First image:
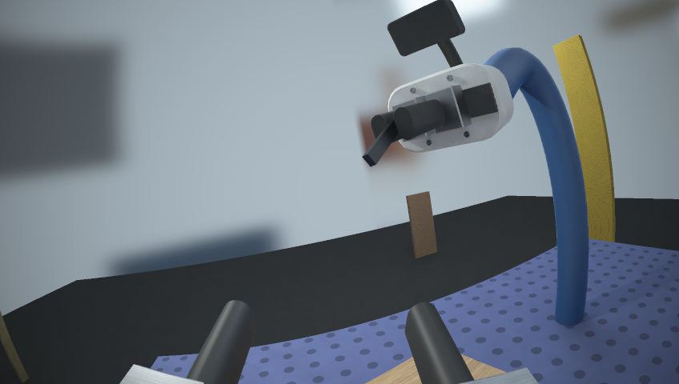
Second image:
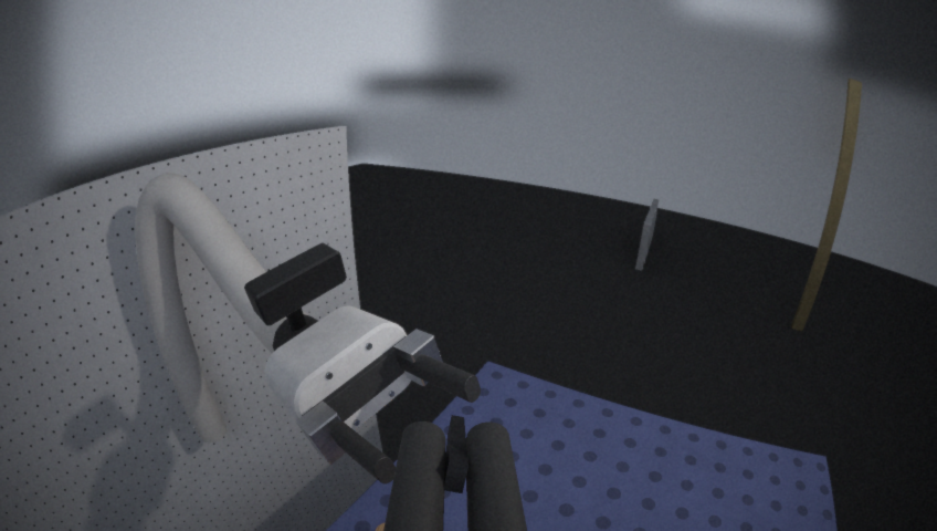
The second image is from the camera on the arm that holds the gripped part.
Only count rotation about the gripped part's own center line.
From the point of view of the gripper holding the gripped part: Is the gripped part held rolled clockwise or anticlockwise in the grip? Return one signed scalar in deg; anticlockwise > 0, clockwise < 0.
-10.9
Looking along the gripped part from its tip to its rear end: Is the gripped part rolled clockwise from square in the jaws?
no
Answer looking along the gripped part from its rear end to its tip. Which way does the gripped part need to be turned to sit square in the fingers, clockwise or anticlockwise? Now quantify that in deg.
anticlockwise, 10.9 deg
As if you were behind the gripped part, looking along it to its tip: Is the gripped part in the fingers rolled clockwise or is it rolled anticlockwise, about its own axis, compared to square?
clockwise
